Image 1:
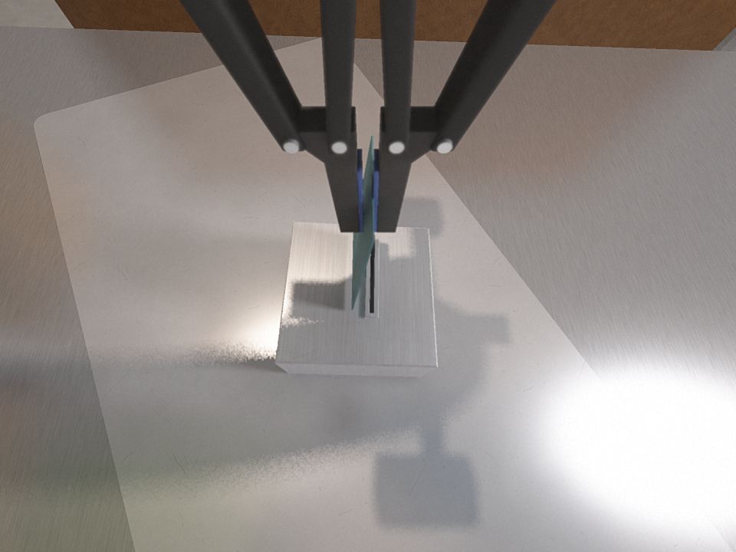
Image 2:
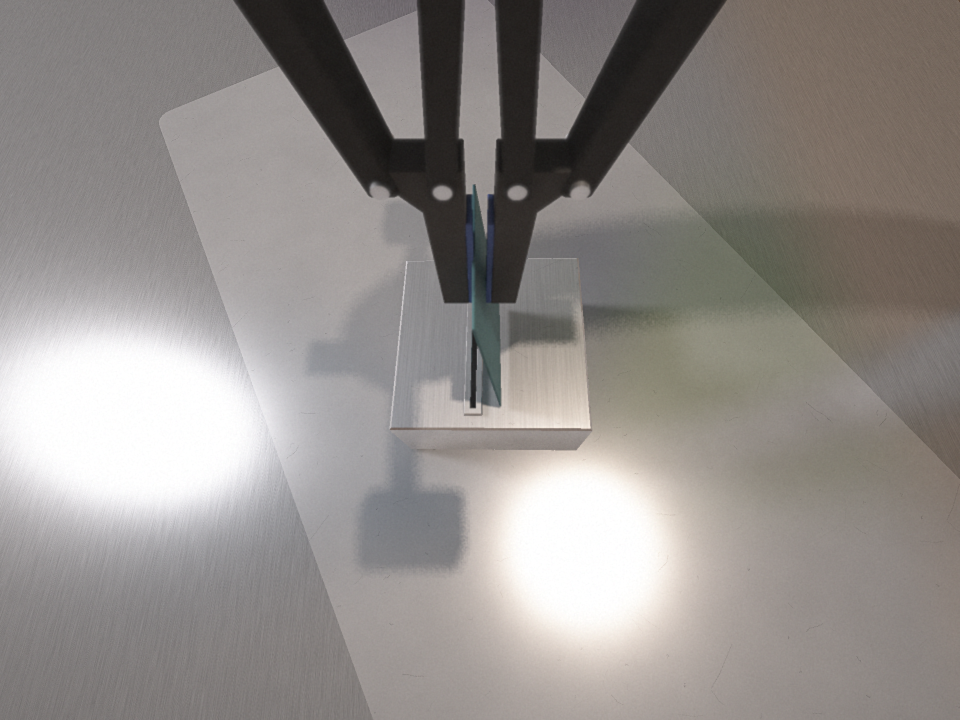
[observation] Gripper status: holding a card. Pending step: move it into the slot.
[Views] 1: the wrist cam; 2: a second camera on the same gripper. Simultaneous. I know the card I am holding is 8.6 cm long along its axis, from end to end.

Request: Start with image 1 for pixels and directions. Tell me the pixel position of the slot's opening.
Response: [372, 271]
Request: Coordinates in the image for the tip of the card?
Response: [352, 270]
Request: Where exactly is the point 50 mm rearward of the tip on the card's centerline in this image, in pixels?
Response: [362, 229]
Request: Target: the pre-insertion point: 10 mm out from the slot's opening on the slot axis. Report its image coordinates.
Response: [373, 265]
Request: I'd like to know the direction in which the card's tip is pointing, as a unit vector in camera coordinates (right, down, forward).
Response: [-0.14, 0.40, 0.91]
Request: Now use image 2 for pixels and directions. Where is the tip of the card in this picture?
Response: [499, 353]
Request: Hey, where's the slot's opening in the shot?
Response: [474, 354]
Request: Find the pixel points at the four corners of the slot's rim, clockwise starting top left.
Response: [472, 305], [478, 305], [475, 408], [469, 408]
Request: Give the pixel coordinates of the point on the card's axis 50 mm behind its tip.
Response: [487, 306]
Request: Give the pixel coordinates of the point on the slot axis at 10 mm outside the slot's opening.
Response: [472, 346]
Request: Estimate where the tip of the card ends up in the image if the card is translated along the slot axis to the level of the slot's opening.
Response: [499, 354]
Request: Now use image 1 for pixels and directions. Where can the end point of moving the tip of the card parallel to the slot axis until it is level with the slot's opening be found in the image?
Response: [352, 270]
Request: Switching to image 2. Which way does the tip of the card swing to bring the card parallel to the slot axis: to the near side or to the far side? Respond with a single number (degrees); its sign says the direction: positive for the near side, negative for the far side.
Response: 0
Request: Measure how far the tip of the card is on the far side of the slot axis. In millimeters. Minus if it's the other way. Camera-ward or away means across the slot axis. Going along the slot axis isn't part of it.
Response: -1.6
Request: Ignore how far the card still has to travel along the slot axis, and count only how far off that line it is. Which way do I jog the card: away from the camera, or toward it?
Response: away
